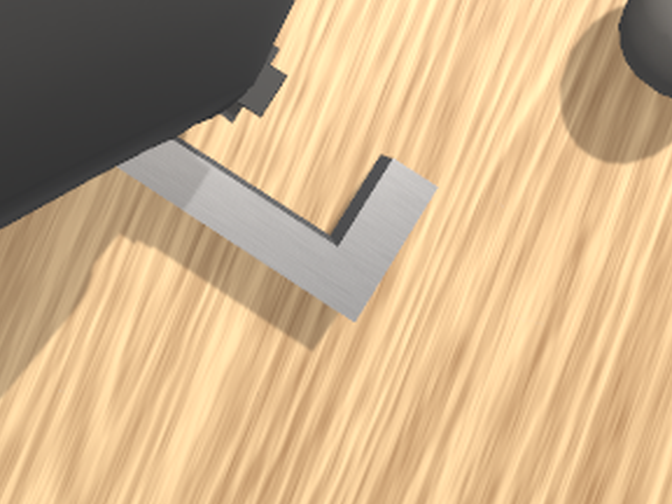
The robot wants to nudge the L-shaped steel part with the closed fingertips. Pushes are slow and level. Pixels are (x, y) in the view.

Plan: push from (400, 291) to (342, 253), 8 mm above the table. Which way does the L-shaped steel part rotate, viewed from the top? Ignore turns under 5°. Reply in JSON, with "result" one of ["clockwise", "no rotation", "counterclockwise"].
{"result": "no rotation"}

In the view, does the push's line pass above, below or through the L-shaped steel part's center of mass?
Through it

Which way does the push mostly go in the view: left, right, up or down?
left
